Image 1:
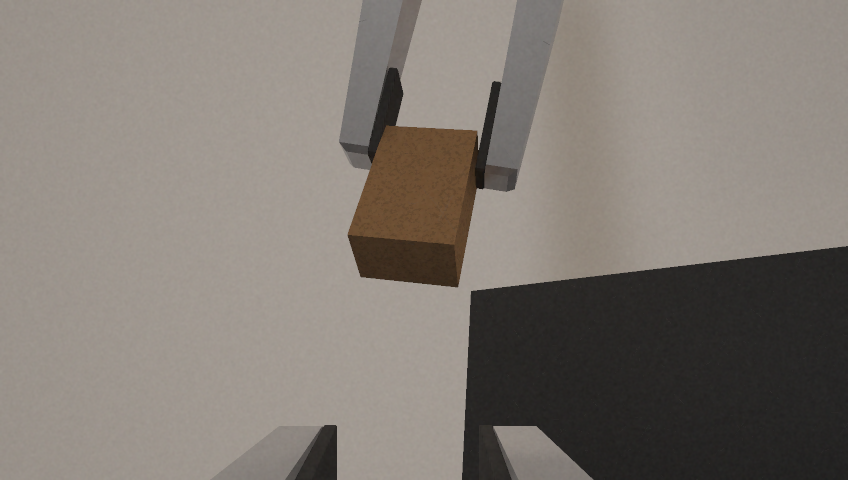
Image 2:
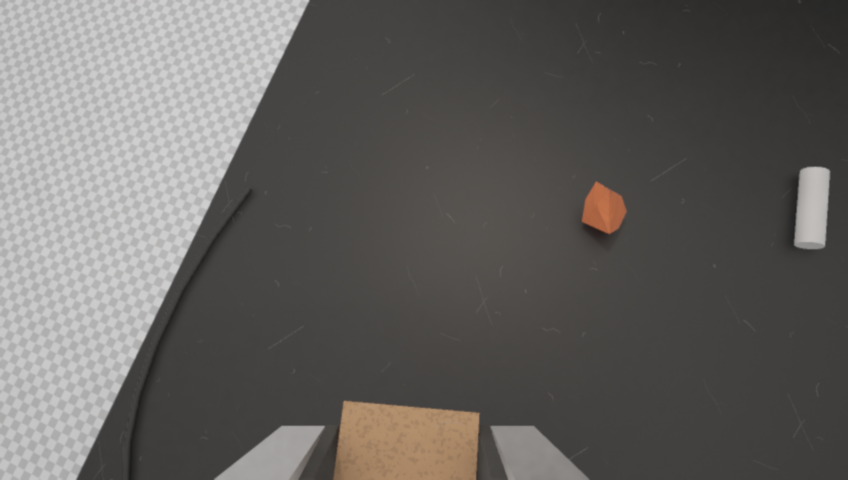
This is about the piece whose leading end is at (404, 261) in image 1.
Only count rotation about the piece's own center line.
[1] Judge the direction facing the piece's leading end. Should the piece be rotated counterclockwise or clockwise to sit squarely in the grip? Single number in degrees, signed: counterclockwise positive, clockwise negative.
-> -5.1

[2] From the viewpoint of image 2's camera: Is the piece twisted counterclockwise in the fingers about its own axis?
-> No

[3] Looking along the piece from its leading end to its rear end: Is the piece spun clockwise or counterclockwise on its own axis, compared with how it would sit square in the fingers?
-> Counterclockwise

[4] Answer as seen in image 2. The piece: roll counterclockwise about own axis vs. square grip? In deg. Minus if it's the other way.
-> -5.1
